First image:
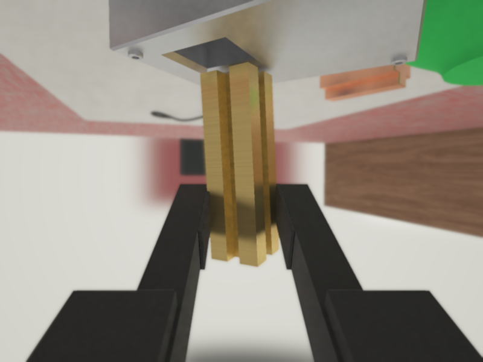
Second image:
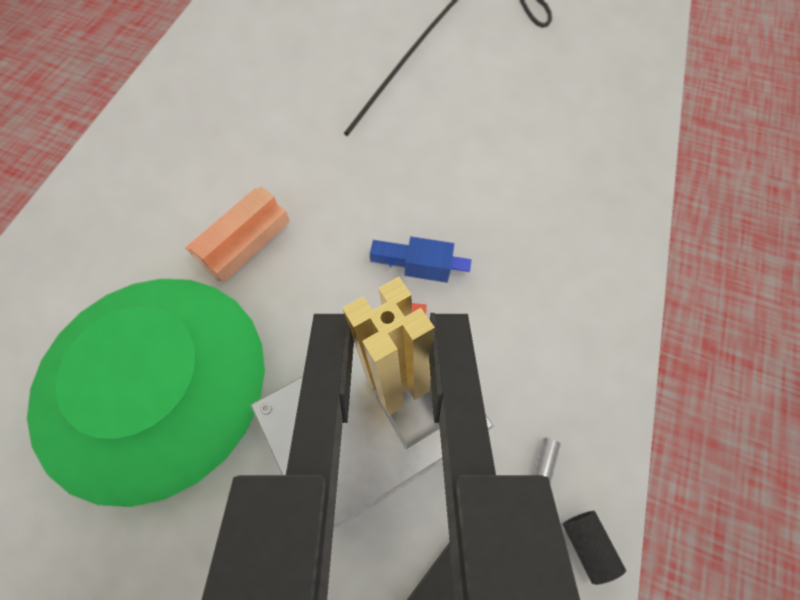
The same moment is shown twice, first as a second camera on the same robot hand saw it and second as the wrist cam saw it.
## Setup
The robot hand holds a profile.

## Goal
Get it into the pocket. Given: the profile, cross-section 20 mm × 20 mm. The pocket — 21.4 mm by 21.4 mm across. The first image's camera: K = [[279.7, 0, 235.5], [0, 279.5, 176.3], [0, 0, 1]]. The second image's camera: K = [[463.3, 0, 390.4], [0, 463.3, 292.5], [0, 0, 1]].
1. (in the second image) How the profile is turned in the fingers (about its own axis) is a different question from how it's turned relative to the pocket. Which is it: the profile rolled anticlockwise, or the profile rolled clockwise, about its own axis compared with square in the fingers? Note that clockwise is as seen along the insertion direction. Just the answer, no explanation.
Anticlockwise
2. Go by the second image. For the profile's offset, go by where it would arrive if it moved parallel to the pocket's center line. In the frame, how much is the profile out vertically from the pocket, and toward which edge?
9.5 mm, toward the top edge
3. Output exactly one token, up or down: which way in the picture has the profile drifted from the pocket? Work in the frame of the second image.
up
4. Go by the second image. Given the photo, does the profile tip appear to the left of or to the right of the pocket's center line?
Left
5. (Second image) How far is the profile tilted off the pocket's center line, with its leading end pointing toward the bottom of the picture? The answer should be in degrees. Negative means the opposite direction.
+2
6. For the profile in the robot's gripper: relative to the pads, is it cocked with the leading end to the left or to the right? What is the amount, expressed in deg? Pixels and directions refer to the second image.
Right, 3 deg
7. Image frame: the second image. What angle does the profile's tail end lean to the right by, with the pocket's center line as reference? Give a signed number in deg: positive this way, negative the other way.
-3
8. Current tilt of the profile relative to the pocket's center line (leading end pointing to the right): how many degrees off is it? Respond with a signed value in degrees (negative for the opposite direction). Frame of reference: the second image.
+3
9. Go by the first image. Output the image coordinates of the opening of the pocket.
[214, 59]
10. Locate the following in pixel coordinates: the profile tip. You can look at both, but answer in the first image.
[237, 74]
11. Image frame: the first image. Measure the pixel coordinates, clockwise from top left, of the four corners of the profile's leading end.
[200, 73], [247, 62], [271, 75], [228, 84]
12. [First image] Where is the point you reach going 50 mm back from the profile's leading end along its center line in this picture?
[243, 204]
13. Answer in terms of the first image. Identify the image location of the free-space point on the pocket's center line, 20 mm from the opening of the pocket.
[214, 118]
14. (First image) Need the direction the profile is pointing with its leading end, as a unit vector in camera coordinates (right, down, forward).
[-0.05, -1.00, -0.07]
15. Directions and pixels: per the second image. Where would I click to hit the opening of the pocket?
[415, 407]
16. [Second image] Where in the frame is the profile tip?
[397, 383]
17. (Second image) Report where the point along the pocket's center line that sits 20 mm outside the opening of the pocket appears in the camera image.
[418, 396]
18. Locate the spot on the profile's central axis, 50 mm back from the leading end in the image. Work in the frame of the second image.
[391, 341]
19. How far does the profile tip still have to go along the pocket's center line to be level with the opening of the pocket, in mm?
2.0 mm
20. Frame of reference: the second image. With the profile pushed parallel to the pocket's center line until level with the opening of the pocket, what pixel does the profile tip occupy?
[397, 384]
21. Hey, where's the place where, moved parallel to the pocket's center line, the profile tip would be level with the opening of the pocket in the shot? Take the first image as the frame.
[237, 69]
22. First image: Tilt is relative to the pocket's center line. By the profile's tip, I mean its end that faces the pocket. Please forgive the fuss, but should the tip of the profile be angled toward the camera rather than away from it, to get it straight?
No
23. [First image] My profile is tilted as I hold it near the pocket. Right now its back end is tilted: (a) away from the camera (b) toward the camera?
a
